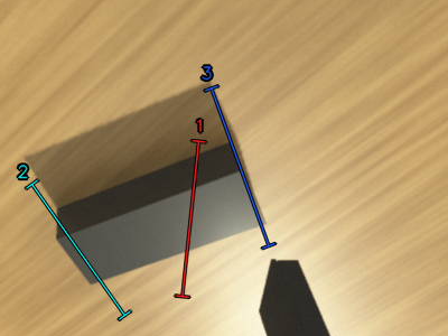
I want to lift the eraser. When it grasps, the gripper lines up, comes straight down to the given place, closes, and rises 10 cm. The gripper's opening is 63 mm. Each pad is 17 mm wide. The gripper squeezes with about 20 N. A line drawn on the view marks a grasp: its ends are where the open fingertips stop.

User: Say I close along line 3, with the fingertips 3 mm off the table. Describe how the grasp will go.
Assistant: It's held firmly, and lifts cleanly.
